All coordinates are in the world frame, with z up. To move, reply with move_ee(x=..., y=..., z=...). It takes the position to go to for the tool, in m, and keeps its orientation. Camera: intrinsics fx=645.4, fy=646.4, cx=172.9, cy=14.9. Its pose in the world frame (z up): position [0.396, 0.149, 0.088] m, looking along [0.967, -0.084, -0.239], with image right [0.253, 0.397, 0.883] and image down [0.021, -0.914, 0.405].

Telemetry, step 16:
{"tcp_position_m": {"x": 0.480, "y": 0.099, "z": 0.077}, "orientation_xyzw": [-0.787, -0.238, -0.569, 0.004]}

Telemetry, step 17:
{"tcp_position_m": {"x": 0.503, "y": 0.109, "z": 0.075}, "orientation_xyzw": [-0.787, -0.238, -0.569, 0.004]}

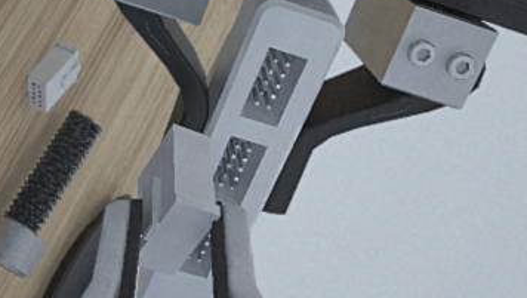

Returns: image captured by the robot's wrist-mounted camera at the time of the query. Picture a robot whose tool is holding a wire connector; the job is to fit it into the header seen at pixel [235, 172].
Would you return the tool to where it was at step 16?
move_ee(x=0.480, y=0.099, z=0.077)
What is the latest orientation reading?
[-0.787, -0.238, -0.569, 0.004]
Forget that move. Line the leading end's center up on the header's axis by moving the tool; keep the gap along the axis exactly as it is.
move_ee(x=0.509, y=0.106, z=0.089)
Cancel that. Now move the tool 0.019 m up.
move_ee(x=0.503, y=0.109, z=0.094)
